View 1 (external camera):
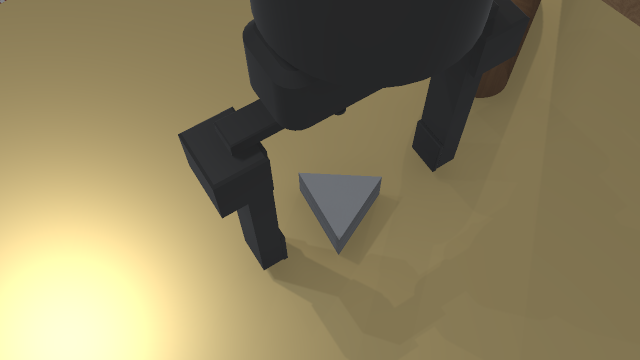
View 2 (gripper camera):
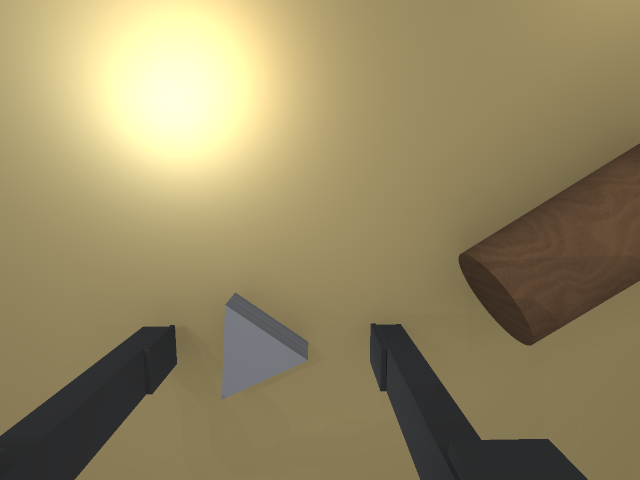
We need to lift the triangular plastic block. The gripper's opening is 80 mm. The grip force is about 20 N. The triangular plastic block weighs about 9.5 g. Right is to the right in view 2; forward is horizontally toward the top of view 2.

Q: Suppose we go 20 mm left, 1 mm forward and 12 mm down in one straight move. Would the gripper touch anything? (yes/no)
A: yes
